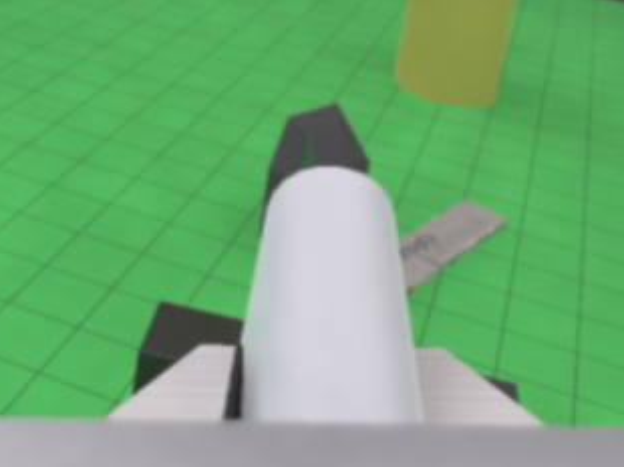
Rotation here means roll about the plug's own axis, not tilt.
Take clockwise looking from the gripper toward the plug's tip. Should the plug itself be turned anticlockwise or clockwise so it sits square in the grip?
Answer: Anticlockwise
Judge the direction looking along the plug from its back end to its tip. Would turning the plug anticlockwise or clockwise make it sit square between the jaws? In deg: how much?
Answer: Anticlockwise, 11.3°
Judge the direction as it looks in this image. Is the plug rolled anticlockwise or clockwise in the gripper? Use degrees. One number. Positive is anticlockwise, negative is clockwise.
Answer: -11.3
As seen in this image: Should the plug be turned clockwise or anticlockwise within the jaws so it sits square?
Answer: Anticlockwise
